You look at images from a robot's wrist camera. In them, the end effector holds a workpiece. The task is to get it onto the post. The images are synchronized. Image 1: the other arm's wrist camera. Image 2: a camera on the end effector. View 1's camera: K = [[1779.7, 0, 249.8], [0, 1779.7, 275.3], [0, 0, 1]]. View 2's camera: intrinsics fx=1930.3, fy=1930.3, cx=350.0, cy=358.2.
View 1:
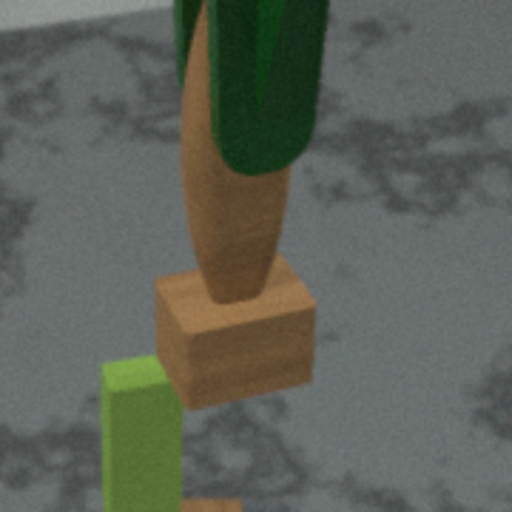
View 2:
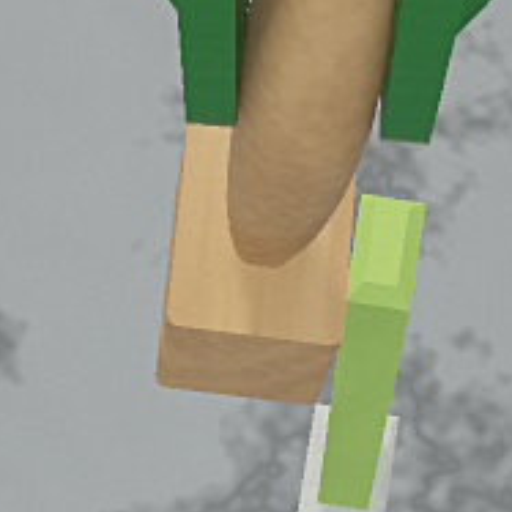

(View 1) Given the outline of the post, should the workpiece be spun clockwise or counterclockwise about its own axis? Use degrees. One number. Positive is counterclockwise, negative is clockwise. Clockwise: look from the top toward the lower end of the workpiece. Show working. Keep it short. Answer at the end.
Across its lower end, its midline runs from (170, 384) to (296, 355)
Matched to the post, that would run from (168, 380) to (298, 358)
So it's rolled about 5° counterclockwise
=> -5
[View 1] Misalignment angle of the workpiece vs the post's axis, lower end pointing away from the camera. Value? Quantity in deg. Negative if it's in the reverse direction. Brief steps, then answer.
If it were straight, the workpiece would be seen about 46° from end-on
It's seen about 52° from end-on
Its top leans 52 - 46 = 6° away from the camera, so its lower end points toward the camera
=> -6
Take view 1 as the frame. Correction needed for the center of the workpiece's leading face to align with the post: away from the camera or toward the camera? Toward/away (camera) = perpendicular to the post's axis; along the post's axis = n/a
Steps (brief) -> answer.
View 1: lower end at (234, 369), post at (141, 364)
View 2: lower end at (245, 295), post at (386, 244)
Let g be the gap along the axis, d the offset away from view 1's camera, and s the offset to the right in view 1
s ≈ 11.4 mm
In view 1 it looks -0.7 mm out along the axis: 0.72 g + 0.69 d - 0.02 s = -0.7
In view 2 it looks -9.6 mm across the axis (right is positive): 0.97 d - 0.26 s = -9.6
Solving: g = 5.9 mm, d = -6.8 mm
=> away
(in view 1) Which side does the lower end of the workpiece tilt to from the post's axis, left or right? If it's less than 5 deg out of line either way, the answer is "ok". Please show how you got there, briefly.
Lower end at (234, 369)
20 mm back along its center line: (235, 232)
If it were straight, that would be at (240, 242)
The difference has a component of 4.5 px left
At about 8.77 px/mm, that's 4.5 / 8.77 = 0.5 mm
Its top leans asin(0.5 / 20) = 1° that way, so its lower end points right
=> ok
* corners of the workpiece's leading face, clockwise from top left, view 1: (154, 355), (278, 328), (315, 384), (186, 414)
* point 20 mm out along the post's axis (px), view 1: (142, 242)
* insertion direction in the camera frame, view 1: [-0.04, 0.76, 0.65]
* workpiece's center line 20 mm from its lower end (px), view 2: (281, 168)
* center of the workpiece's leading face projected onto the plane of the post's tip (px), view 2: (244, 328)
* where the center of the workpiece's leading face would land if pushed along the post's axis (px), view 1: (232, 405)
